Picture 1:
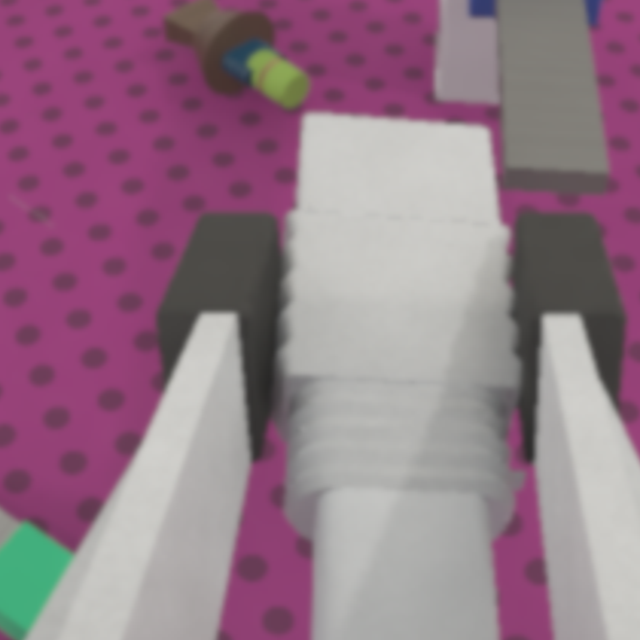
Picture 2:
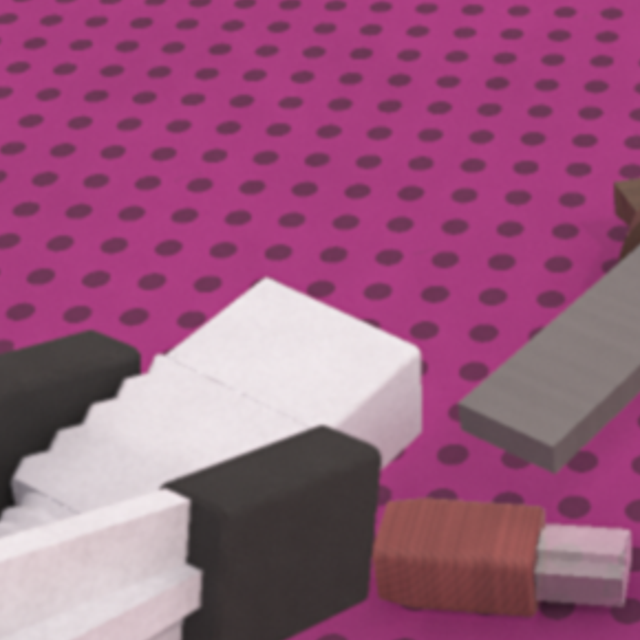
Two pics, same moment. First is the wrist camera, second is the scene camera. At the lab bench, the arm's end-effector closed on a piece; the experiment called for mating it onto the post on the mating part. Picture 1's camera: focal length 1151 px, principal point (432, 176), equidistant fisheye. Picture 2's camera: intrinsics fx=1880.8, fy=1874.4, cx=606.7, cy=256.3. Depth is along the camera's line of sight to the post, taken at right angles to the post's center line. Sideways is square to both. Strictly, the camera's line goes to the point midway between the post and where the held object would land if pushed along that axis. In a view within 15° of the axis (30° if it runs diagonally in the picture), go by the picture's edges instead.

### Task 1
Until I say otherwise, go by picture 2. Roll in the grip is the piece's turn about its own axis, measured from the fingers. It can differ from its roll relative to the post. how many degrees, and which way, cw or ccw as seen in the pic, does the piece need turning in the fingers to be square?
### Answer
8° ccw
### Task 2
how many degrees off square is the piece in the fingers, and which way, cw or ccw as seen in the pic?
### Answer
8° cw
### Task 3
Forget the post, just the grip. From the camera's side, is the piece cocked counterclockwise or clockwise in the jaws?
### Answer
clockwise
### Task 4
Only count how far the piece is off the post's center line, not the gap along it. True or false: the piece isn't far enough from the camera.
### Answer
False
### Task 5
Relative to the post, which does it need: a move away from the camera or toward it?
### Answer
toward
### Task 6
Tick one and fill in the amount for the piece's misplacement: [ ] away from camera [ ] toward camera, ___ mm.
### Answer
Away from camera, 10 mm
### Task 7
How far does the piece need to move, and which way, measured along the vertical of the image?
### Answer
20 mm toward the bottom
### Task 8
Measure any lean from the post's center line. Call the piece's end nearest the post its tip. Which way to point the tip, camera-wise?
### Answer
Toward the camera.
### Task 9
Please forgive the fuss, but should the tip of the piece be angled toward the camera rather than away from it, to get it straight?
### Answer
Yes
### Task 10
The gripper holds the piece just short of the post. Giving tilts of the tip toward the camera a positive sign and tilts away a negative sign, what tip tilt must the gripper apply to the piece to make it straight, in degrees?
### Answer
+3°
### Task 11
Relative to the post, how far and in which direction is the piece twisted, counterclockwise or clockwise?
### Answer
It's twisted 4° clockwise.
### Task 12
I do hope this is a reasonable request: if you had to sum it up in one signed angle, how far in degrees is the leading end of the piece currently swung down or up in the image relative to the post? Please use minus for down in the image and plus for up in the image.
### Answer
+2°
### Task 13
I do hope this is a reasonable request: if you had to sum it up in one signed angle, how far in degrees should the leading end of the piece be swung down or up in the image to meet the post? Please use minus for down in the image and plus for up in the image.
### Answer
-2°
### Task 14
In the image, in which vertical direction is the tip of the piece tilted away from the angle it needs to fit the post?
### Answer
Up
